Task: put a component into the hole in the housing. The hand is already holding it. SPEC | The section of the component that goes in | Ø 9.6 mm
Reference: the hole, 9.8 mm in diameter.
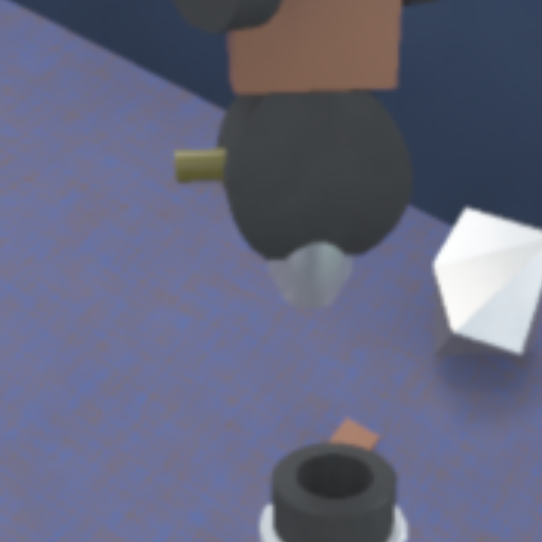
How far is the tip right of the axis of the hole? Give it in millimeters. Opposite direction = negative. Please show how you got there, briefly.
Tip at (309, 297), hole at (334, 475)
Gap along the axis ≈ 22.5 mm
Pushed straight in, it lands at (308, 457)
Its miss has a component of 26.8 px left
Scale that way ≈ 7.93 px/mm
Offset = 26.8 / 7.93 = 3.4 mm
Final answer: -3.4
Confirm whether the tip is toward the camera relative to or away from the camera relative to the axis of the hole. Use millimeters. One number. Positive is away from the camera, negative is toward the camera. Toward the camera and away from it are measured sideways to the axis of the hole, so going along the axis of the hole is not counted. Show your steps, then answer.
Tip at (309, 297), hole at (334, 475)
Gap along the axis ≈ 22.5 mm
Pushed straight in, it lands at (308, 457)
Its miss has a component of 17.2 px away from the camera
Scale that way ≈ 4.55 px/mm
Offset = 17.2 / 4.55 = 3.8 mm
Final answer: 3.8
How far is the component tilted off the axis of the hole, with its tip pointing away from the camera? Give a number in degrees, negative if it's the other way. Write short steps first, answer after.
If it were straight, the component would be seen about 64° from end-on
It's seen about 64° from end-on
Its tail end leans 64 - 64 = 0°
Final answer: 0
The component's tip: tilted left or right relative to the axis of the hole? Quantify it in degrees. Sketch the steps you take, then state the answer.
Tip at (309, 297)
30 mm back along its center line: (312, 20)
If it were straight, that would be at (312, 20)
The difference has a component of 0.0 px right
At about 10.1 px/mm, that's 0.0 / 10.1 = 0.0 mm
Its tail end leans asin(0.0 / 30) = 0° that way
Final answer: 0 deg
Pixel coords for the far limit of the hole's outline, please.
(334, 453)
